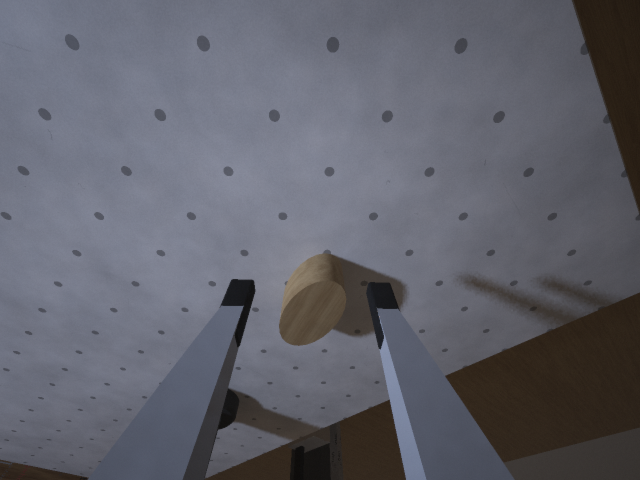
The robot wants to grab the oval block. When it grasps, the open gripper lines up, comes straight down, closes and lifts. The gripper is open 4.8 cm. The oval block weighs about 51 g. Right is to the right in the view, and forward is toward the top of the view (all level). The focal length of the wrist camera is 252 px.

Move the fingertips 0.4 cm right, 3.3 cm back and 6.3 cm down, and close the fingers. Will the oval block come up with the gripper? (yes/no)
no

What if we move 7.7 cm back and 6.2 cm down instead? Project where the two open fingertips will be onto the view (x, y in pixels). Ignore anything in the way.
(284, 302) and (344, 303)

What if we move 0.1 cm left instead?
(252, 285) and (364, 287)

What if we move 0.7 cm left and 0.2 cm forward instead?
(238, 282) and (351, 284)

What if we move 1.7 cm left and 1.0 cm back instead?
(221, 302) and (328, 304)

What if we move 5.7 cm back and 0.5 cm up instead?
(268, 371) and (357, 372)

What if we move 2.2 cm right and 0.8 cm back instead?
(306, 298) and (413, 300)

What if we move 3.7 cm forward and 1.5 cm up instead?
(226, 228) and (388, 233)

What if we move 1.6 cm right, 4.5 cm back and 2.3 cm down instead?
(300, 314) and (379, 315)
